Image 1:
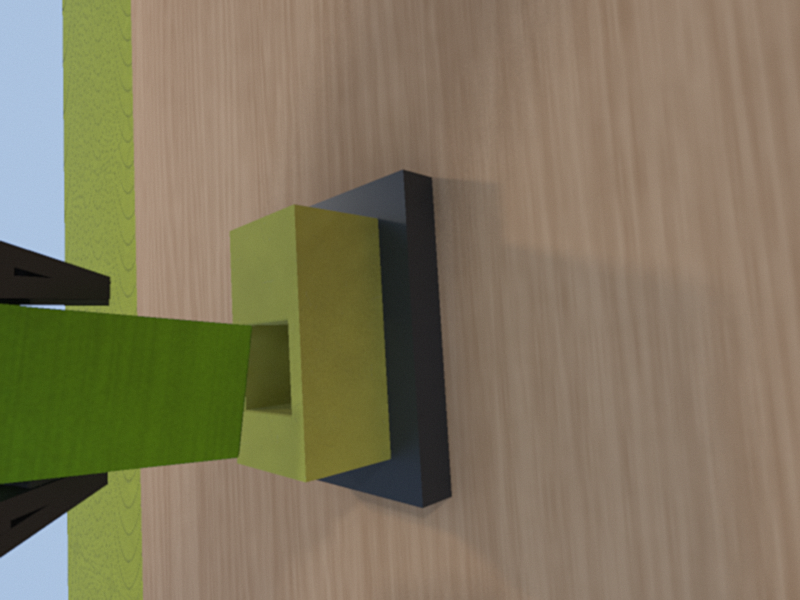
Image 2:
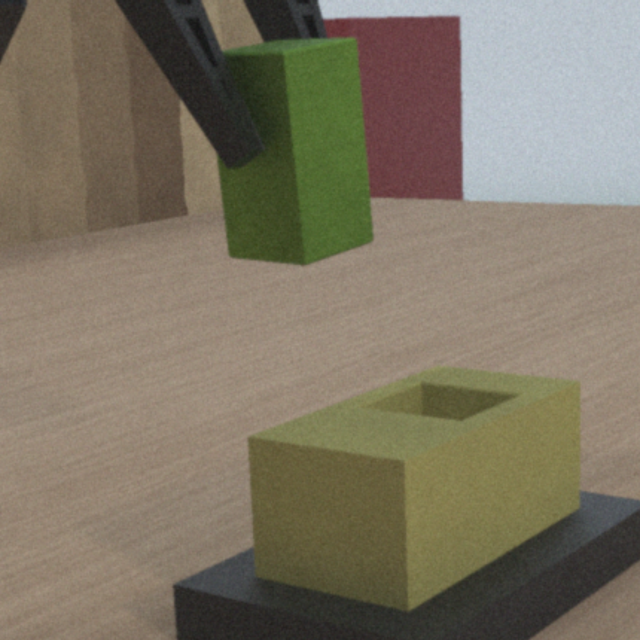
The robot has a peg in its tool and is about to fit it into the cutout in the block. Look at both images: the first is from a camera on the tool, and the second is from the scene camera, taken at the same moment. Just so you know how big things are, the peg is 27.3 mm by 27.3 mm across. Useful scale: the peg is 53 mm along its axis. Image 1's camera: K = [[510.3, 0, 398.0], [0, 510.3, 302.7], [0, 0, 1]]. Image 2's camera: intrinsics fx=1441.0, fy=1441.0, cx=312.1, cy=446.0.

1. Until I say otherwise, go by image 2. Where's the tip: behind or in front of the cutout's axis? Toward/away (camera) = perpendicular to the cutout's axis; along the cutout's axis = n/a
behind
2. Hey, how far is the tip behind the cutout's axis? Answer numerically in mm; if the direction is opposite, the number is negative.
+24.9
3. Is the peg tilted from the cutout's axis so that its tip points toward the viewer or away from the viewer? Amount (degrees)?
away, 5 degrees
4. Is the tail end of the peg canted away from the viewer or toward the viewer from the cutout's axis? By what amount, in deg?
toward, 5 degrees
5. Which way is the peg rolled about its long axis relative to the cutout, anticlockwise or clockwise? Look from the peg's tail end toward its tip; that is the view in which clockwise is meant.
clockwise
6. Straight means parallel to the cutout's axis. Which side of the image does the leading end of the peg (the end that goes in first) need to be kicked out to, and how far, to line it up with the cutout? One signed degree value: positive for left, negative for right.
3°
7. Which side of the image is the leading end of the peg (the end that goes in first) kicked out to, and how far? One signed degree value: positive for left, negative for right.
-3°
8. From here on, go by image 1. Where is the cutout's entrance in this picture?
(264,367)
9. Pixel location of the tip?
(218,383)
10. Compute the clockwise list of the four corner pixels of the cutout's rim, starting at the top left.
(241,325), (287,319), (291,415), (244,410)
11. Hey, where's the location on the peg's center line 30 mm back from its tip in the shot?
(64,383)
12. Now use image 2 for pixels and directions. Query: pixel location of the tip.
(301,250)
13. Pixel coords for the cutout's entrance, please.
(439,400)
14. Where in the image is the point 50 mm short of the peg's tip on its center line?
(281,56)
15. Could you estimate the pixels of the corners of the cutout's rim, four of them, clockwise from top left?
(357,406), (421,382), (521,393), (460,420)
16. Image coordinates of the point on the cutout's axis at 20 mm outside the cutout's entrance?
(438,322)
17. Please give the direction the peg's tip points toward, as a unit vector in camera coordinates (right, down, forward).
[0.10, 0.93, 0.34]
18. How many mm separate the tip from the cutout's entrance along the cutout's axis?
35.9 mm
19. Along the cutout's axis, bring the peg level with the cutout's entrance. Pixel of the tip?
(307,382)
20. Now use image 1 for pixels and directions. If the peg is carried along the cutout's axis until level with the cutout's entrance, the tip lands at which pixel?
(343,370)
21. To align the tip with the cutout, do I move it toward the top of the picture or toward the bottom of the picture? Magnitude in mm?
up, 3.1 mm
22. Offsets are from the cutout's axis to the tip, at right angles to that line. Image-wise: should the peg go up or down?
Up
